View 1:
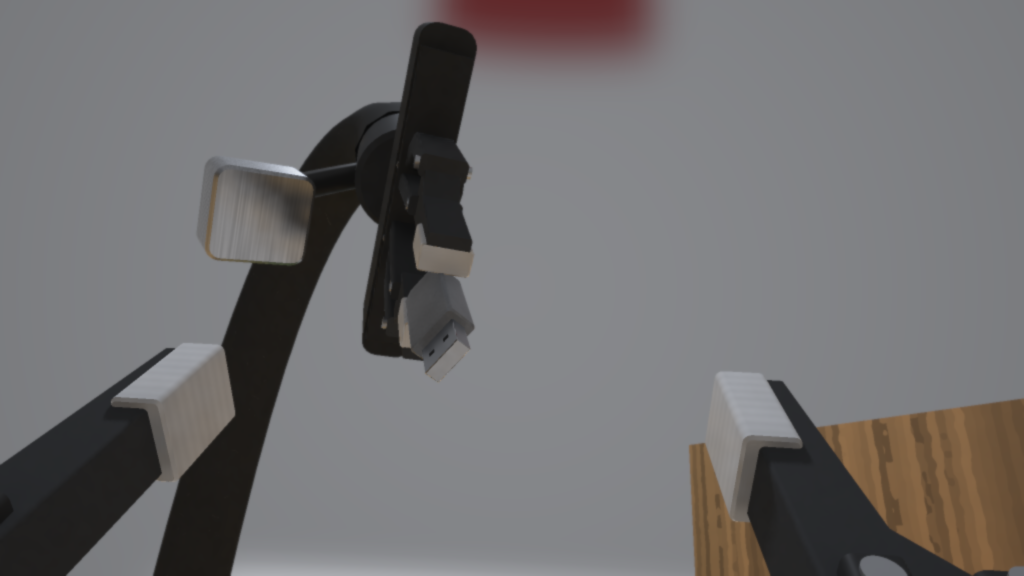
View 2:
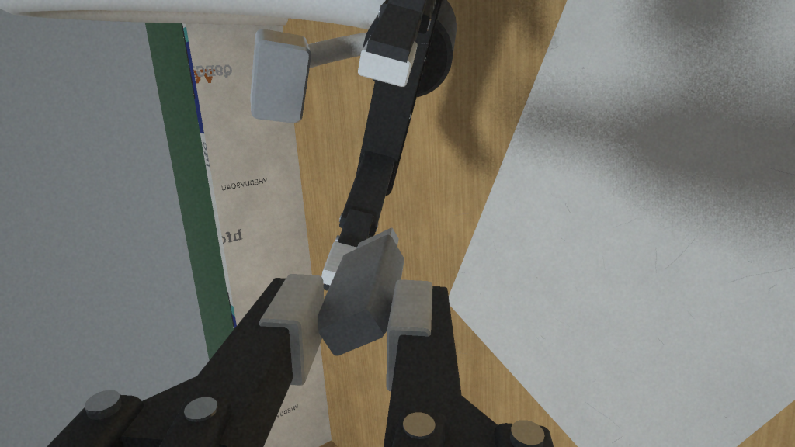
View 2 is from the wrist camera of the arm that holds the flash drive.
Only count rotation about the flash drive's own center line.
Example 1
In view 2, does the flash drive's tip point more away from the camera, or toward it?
away
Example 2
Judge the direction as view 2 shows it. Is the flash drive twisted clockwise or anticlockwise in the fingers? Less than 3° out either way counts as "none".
anticlockwise
